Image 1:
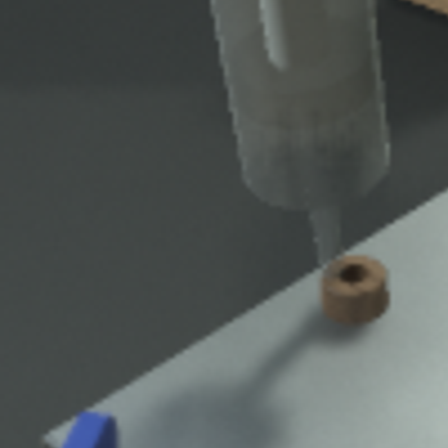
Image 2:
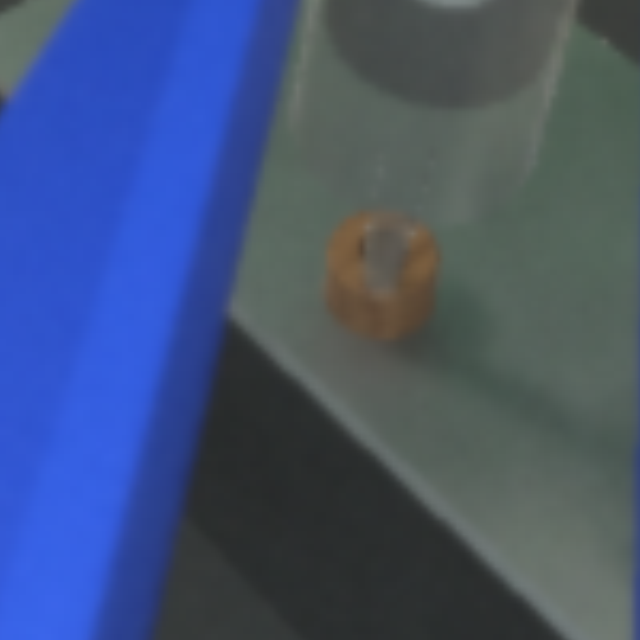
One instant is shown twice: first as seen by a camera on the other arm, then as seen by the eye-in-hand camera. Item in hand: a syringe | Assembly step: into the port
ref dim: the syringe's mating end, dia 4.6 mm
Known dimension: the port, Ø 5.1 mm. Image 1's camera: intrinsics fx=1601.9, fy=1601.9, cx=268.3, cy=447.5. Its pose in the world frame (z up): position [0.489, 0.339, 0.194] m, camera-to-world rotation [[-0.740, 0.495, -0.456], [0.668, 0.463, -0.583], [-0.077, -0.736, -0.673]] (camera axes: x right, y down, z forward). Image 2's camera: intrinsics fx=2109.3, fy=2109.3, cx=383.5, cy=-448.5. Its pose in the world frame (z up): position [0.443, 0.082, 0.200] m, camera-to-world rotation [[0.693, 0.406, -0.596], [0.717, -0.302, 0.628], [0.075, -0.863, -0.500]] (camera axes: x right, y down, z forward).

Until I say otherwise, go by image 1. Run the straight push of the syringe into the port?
No. Swing the syringe's rear end 4° right and 4° to the far side, pivoting on its lower end. Move the syringe 3.3 mm right. Then slide it straight in.

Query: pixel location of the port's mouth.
x=353, y=273

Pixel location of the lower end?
x=332, y=271

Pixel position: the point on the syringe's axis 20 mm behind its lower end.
x=317, y=169

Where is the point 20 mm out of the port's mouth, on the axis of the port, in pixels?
x=348, y=165

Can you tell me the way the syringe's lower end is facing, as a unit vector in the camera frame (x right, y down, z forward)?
[0.14, 0.68, 0.72]

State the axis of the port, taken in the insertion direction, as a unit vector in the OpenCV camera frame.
[0.08, 0.74, 0.67]

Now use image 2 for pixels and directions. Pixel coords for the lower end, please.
x=380, y=275

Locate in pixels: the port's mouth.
x=384, y=250

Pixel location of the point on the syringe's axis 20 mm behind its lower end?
x=412, y=132

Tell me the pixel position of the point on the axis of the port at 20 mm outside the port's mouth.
x=400, y=96

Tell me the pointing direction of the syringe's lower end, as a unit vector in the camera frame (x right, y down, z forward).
[-0.14, 0.82, 0.55]

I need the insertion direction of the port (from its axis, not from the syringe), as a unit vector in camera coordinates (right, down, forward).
[-0.07, 0.86, 0.50]

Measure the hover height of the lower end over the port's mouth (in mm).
0.3

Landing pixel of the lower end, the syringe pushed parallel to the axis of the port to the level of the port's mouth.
x=380, y=278

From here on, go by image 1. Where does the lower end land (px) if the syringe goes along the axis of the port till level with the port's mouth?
x=332, y=273

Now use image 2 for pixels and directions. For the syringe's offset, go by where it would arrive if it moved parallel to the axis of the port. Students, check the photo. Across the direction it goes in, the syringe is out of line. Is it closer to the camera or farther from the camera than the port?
Closer

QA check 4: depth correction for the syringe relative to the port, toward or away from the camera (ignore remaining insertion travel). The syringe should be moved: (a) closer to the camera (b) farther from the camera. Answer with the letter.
b
